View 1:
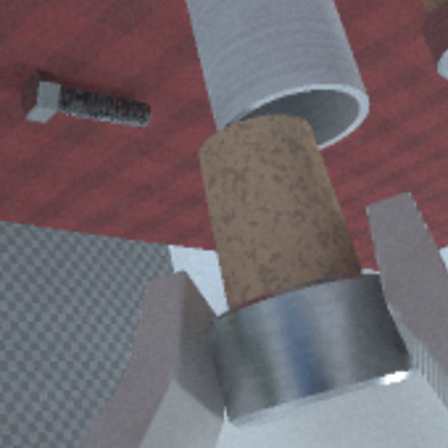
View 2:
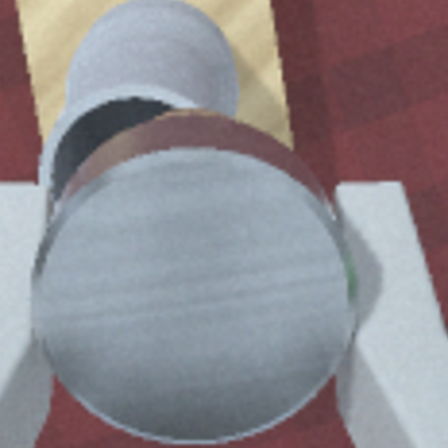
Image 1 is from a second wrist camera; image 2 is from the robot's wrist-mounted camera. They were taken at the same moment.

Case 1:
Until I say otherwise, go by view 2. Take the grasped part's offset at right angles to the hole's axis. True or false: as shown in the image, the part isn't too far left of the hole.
True
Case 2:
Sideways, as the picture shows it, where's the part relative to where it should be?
Too far right
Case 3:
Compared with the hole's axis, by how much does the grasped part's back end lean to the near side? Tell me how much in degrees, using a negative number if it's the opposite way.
1
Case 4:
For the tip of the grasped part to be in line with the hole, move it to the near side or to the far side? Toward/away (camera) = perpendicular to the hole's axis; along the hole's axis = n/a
Far side
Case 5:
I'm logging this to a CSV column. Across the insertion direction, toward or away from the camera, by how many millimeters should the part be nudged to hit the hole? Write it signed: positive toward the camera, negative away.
-0.9
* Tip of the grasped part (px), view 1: (255, 143)
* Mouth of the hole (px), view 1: (295, 125)
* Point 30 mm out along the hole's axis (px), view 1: (344, 291)
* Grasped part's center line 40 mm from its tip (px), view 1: (317, 368)
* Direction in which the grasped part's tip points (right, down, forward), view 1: [-0.26, -0.90, 0.35]
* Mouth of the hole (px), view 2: (136, 180)
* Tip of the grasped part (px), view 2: (193, 179)
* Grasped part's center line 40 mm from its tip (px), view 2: (193, 286)
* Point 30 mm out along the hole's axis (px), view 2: (122, 257)
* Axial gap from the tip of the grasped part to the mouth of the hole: 0.3 mm
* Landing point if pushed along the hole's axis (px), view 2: (193, 179)
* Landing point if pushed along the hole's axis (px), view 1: (254, 141)
